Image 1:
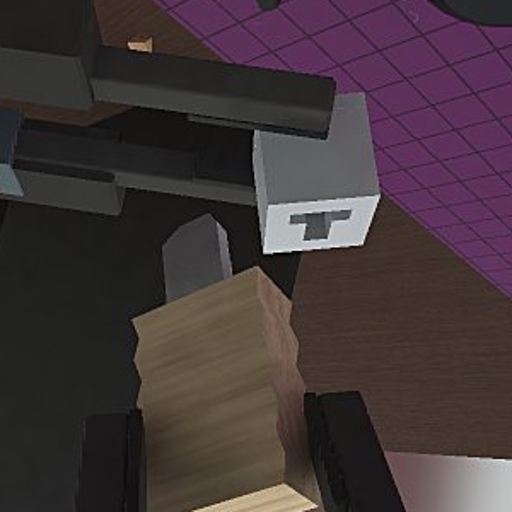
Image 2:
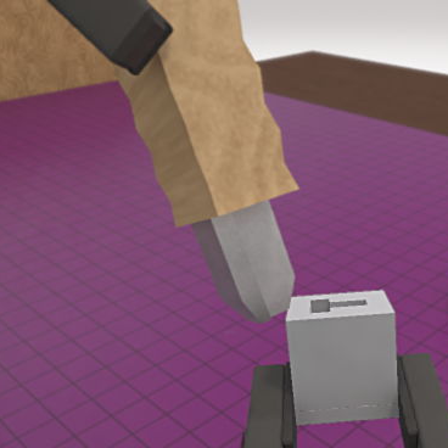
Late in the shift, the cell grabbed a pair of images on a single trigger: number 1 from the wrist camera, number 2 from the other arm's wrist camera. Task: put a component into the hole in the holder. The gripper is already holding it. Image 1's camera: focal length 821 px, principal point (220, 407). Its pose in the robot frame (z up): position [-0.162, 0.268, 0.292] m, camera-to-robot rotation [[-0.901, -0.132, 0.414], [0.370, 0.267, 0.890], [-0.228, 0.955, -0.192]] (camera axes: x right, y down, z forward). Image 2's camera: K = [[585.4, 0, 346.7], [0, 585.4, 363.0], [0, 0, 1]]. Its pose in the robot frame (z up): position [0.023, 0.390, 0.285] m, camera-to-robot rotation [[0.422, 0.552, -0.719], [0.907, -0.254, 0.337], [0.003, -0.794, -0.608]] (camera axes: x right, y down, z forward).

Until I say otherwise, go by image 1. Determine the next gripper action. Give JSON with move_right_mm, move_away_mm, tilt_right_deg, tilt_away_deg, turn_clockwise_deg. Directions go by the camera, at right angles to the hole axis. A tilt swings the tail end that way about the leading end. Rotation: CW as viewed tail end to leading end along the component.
{"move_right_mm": 26.6, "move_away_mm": 17.2, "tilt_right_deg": -2, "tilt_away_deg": 14, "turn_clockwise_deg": 28}

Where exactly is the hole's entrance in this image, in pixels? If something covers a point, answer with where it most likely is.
(318, 226)

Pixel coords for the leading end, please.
(202, 229)

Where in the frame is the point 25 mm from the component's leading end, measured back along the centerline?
(213, 322)

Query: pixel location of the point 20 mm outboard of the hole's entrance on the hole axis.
(328, 303)

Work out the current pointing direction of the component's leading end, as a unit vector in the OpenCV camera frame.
[-0.10, -0.88, 0.47]

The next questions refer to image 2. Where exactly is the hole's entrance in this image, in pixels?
(338, 304)

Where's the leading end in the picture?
(270, 315)

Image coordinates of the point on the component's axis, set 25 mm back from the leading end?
(227, 195)

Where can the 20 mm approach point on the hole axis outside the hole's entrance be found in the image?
(332, 224)

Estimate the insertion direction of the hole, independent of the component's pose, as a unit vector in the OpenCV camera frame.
[0.06, 0.94, 0.33]

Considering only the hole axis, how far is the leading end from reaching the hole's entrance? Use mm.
5.4 mm

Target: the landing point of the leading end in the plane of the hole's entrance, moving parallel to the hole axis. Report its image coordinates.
(273, 339)

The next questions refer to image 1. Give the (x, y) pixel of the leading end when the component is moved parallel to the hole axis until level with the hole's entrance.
(200, 207)

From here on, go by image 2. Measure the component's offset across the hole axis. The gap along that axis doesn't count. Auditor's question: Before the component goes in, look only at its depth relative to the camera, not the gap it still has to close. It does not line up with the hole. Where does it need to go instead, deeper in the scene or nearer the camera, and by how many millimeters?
Deeper in the scene, 27.6 mm
